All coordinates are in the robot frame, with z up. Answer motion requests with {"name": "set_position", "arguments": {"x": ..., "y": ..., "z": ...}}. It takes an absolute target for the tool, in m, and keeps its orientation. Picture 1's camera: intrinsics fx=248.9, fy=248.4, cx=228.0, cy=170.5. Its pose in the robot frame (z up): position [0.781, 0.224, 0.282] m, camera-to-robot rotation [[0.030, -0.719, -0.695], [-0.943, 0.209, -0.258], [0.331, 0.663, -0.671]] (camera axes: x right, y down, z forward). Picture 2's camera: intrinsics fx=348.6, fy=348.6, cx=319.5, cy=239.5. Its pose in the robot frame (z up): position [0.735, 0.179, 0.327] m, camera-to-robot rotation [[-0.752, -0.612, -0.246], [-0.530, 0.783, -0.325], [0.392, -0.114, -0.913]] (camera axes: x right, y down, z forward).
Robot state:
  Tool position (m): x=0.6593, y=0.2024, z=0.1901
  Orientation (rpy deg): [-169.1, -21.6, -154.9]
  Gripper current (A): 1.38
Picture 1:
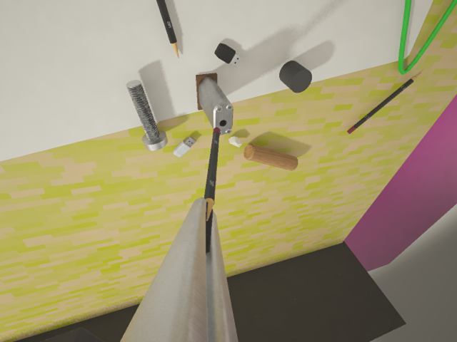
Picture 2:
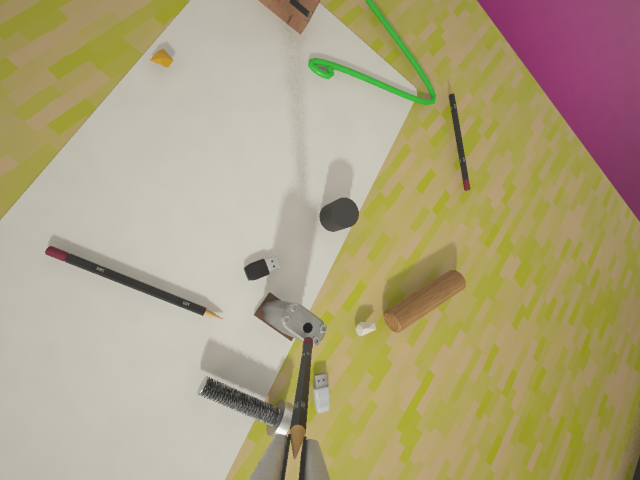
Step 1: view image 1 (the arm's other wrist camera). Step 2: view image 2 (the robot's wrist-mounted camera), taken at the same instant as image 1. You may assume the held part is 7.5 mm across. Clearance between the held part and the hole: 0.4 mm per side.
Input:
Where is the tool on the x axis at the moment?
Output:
0.6593
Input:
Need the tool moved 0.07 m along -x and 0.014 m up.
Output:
{"name": "set_position", "arguments": {"x": 0.5893, "y": 0.2024, "z": 0.2041}}
